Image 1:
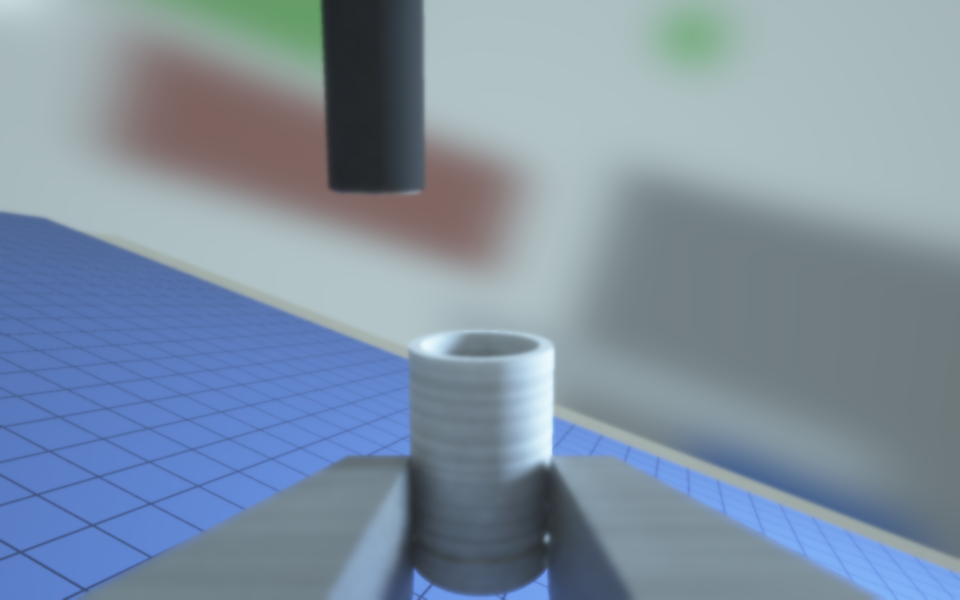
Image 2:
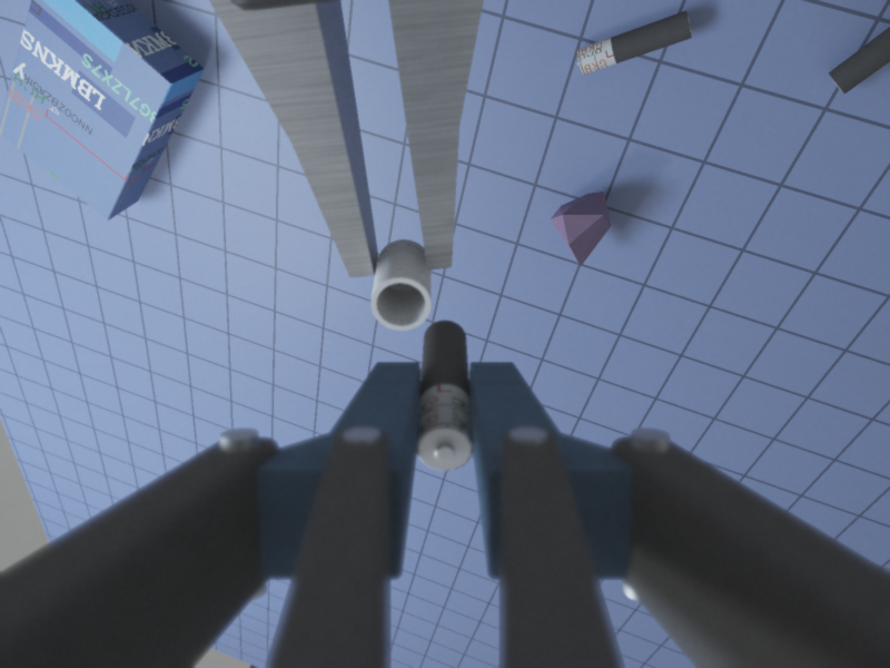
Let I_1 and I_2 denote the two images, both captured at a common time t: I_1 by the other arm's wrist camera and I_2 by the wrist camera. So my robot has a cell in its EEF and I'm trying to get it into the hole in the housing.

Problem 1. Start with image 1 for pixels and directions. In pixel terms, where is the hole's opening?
x=480, y=344

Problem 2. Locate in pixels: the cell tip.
x=377, y=191

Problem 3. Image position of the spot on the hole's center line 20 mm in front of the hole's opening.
x=480, y=161

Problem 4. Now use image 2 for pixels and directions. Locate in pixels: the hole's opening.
x=401, y=304

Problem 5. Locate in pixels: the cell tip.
x=444, y=338

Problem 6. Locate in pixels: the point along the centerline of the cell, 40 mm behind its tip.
x=444, y=436

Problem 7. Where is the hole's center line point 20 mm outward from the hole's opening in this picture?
x=397, y=345

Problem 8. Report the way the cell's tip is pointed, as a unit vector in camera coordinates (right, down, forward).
[0.00, -0.46, 0.89]

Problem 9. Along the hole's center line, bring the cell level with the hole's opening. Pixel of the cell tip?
x=443, y=304

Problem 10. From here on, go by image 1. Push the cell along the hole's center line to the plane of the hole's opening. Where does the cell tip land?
x=380, y=341

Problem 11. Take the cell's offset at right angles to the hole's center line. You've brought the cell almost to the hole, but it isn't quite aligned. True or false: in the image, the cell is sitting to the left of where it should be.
True

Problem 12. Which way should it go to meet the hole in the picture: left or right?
Right

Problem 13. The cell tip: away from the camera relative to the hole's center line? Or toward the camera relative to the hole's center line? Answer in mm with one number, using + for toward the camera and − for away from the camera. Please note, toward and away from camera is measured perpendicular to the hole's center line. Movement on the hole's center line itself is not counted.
-2

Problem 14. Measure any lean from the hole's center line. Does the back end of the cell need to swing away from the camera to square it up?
Yes

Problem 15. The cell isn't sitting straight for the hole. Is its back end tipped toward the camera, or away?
Toward

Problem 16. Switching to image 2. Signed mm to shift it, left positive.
11 mm

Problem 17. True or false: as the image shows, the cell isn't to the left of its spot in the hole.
True
